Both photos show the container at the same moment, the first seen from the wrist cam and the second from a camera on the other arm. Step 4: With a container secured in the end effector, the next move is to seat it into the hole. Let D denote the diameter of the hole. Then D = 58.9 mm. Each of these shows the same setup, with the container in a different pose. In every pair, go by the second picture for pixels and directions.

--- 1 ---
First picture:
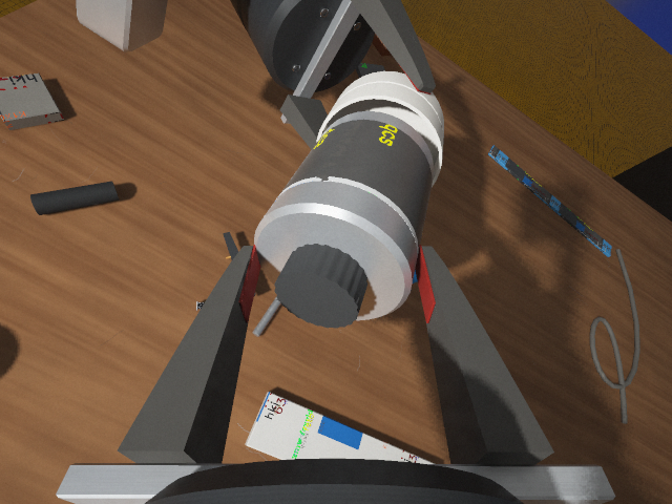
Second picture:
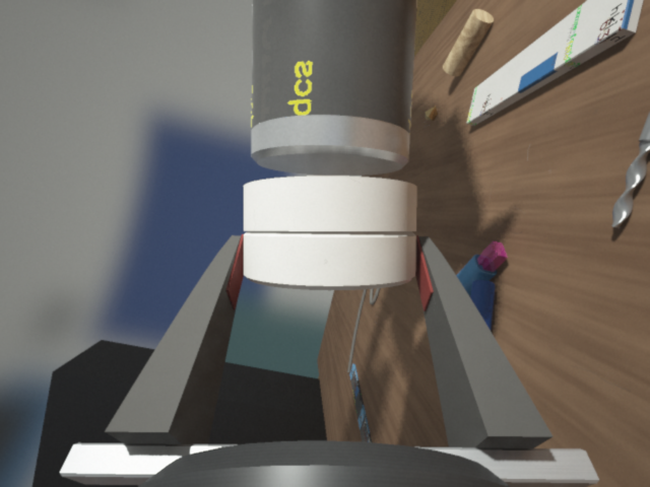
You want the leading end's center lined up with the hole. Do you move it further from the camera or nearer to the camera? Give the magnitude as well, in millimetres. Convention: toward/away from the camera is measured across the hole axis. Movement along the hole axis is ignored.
0.3 mm further

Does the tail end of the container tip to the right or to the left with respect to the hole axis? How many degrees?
2 degrees right
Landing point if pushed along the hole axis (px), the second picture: x=329, y=189
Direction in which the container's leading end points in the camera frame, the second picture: [-0.03, 1.00, 0.09]

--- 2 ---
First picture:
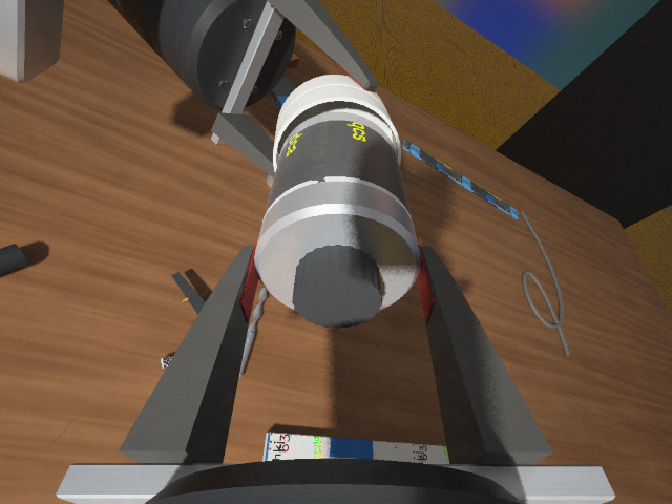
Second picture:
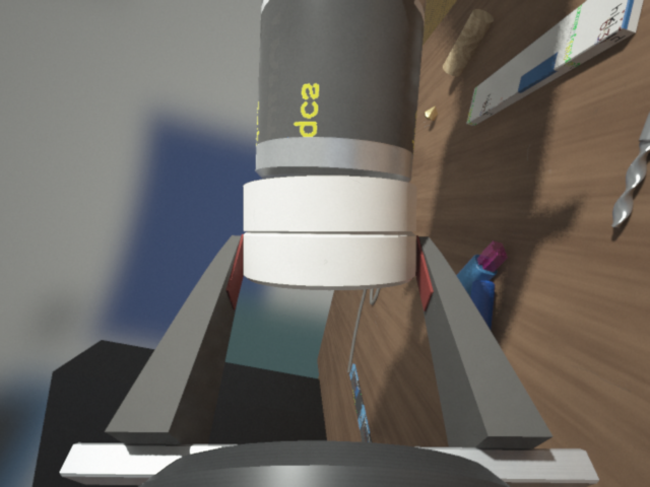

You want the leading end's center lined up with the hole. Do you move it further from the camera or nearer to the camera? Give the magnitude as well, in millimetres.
0.8 mm nearer

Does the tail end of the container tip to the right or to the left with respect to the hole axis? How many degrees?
3 degrees right
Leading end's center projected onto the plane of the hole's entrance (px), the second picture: x=332, y=190
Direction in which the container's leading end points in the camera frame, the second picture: [-0.06, 0.99, 0.10]

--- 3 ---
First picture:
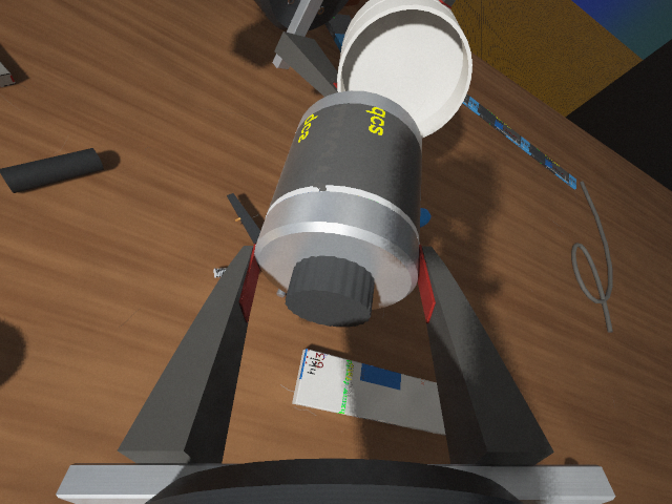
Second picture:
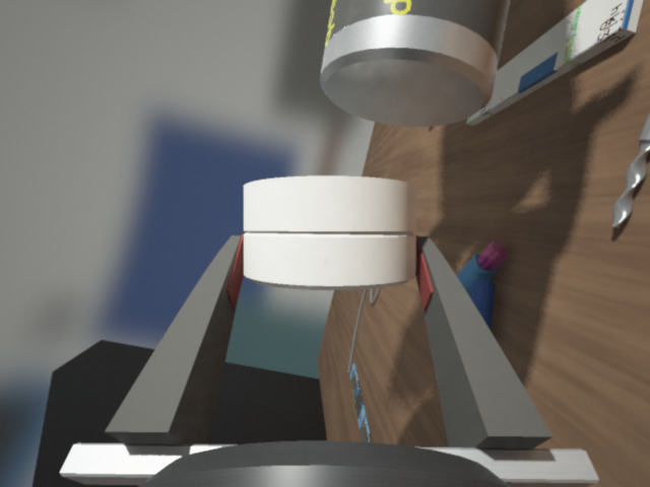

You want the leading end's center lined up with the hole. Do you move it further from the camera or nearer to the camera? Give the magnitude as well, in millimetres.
5.4 mm further

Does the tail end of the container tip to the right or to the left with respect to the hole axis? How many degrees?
9 degrees right
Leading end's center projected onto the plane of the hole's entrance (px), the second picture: x=399, y=187
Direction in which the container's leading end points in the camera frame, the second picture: [-0.16, 0.99, 0.05]

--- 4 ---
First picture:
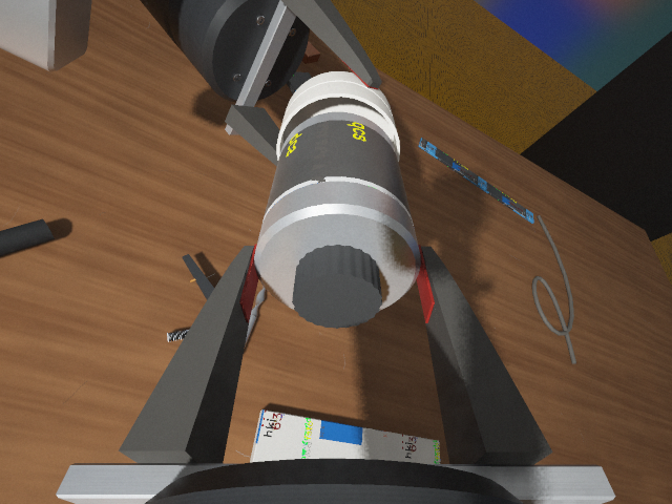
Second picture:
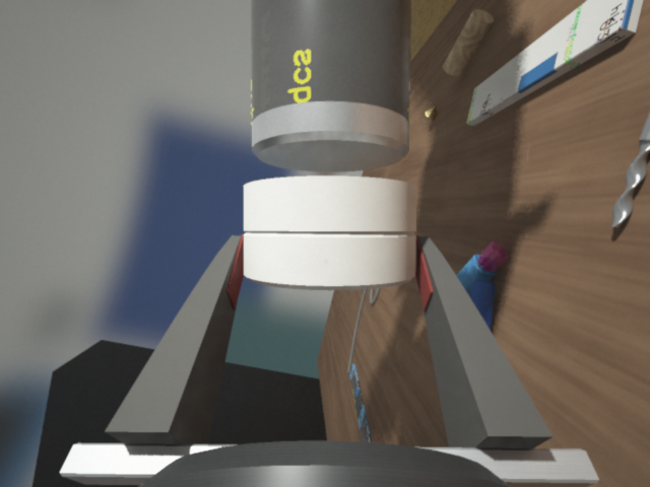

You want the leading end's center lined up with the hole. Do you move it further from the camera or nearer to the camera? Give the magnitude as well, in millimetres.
0.0 mm

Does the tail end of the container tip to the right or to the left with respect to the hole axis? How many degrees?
0 degrees
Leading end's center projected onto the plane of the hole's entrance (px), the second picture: x=330, y=189
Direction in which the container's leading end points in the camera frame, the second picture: [0.00, 1.00, 0.04]

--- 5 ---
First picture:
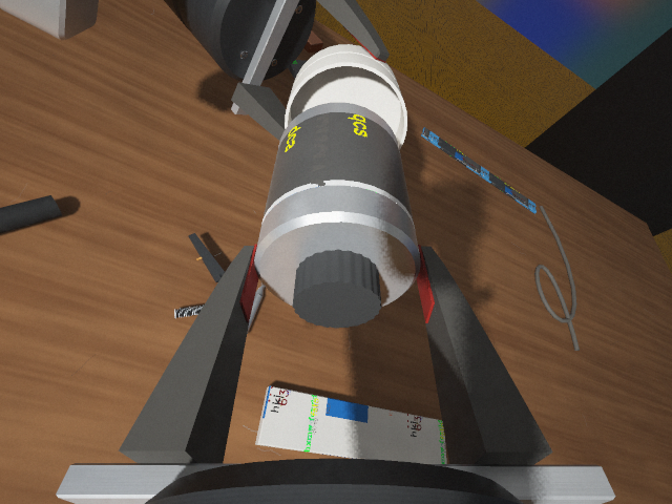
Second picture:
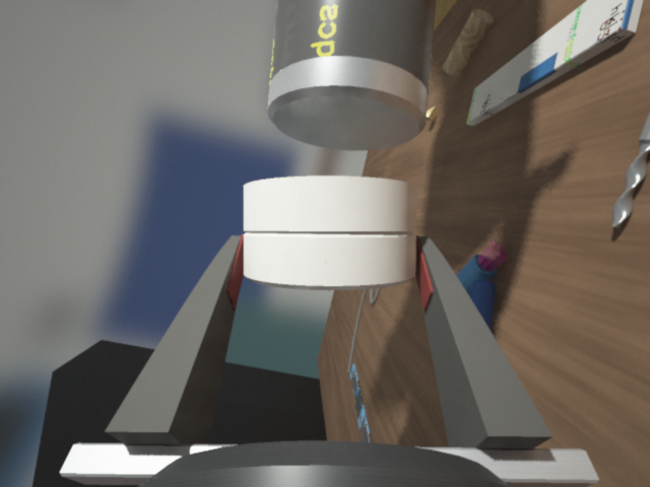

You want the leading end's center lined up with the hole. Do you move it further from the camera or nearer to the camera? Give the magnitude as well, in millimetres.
0.7 mm further

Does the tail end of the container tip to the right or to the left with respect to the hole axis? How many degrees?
4 degrees right
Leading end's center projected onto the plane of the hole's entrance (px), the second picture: x=344, y=189
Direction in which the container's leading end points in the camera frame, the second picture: [-0.08, 1.00, -0.01]
